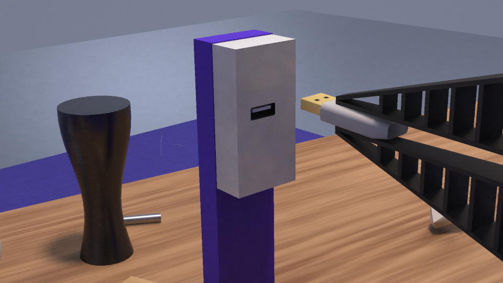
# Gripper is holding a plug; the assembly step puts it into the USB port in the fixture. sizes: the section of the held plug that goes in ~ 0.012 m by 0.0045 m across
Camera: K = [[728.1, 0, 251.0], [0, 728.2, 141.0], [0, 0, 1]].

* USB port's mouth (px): (263, 111)
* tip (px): (310, 100)
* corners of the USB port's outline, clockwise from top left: (250, 108), (275, 102), (275, 114), (250, 120)
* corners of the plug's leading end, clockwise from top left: (300, 98), (321, 92), (320, 103), (299, 109)
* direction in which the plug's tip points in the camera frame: [-0.68, -0.28, 0.68]
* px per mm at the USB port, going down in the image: 2.5
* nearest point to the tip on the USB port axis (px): (283, 118)
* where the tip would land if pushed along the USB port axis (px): (290, 94)

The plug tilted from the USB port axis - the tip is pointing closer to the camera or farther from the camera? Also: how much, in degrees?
closer, 5°

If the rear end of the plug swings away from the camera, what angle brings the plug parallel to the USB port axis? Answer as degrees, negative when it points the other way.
-5

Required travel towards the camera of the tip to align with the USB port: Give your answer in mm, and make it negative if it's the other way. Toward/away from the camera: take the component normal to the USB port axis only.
12

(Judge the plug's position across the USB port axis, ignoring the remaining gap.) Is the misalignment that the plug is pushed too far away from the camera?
Yes

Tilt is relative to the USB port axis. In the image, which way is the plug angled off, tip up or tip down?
Tip up

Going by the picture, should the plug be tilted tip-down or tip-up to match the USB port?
tip-down

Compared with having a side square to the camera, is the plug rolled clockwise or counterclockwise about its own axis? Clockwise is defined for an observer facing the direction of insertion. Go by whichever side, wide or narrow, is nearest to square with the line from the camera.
counterclockwise
